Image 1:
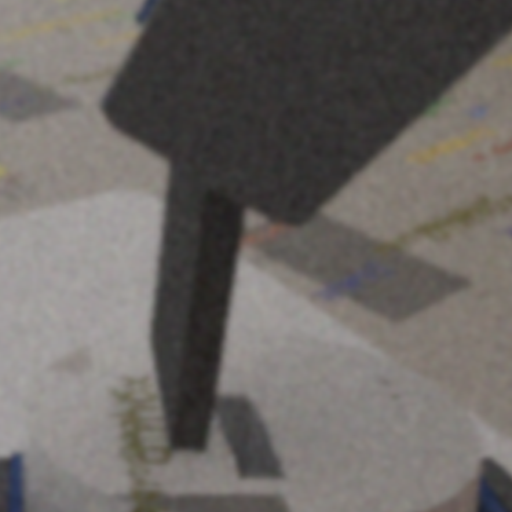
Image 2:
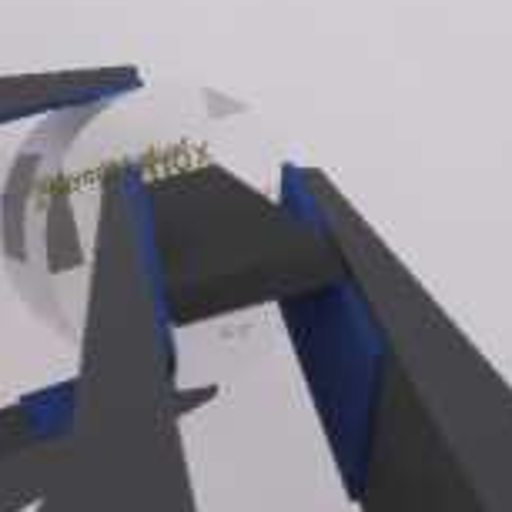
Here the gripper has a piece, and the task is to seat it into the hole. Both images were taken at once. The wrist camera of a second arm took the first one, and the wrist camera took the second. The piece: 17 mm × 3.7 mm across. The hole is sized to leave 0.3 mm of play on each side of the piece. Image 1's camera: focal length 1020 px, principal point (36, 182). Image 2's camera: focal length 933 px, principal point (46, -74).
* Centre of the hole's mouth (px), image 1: (245, 431)
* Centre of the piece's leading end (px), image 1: (175, 392)
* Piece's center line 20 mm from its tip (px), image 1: (198, 227)
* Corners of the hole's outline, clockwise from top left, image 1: (209, 393), (249, 393), (288, 476), (241, 476)
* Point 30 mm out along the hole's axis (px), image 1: (260, 134)
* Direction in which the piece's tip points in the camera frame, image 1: [-0.04, 0.86, 0.50]
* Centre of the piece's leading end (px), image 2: (166, 188)
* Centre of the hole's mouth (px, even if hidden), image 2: (152, 235)
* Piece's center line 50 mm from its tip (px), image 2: (239, 267)
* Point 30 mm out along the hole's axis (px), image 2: (247, 258)
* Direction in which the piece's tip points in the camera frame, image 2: [-0.02, 0.12, 0.99]
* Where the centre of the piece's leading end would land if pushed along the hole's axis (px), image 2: (159, 187)
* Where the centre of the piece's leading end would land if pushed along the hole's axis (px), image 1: (174, 417)
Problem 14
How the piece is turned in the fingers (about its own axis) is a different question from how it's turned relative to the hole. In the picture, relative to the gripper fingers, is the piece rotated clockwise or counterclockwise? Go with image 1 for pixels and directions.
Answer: It's rotated counterclockwise.
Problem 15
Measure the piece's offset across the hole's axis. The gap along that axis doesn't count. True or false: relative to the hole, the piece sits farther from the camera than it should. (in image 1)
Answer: True
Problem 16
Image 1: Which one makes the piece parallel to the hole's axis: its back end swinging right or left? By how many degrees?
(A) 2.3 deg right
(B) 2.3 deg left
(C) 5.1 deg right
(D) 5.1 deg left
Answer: D
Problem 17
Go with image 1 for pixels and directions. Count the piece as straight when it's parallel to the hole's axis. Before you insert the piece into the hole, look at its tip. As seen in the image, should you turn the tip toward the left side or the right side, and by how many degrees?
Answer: The right side, 5.1 degrees
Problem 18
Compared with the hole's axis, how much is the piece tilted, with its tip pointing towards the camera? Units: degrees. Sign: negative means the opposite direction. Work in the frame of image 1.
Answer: -16.4
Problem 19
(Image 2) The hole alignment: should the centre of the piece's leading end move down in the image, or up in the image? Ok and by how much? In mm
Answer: Down, 7.4 mm
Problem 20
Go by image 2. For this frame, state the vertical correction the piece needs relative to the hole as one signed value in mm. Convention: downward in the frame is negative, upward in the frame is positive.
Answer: -7.4 mm
